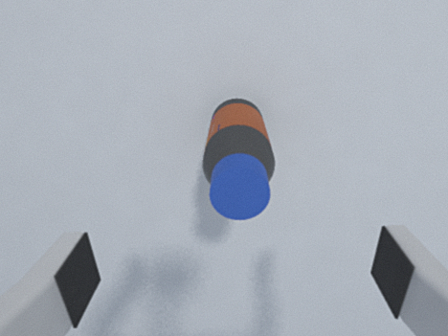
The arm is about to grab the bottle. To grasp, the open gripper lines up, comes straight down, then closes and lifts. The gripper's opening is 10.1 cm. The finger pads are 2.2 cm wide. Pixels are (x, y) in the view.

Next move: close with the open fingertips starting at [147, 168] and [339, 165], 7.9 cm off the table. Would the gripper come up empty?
No.
